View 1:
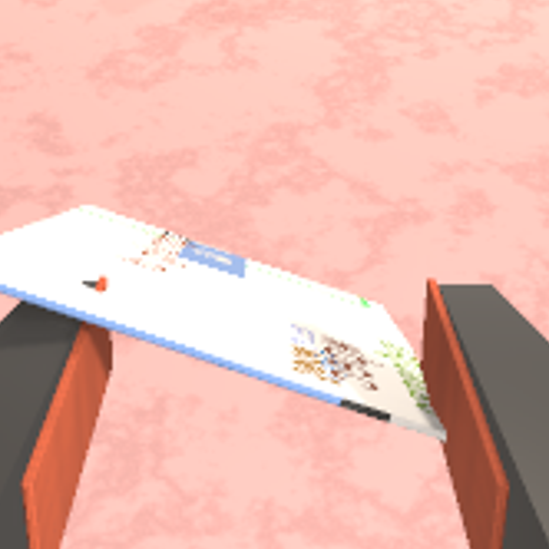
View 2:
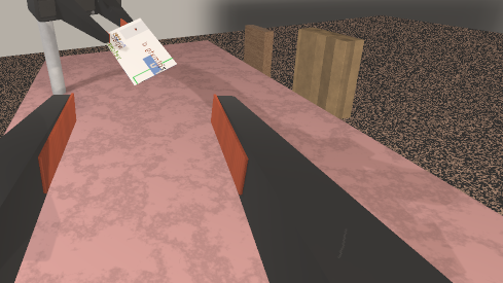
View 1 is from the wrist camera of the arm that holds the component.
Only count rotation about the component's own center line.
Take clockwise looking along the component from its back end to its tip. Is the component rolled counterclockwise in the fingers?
No
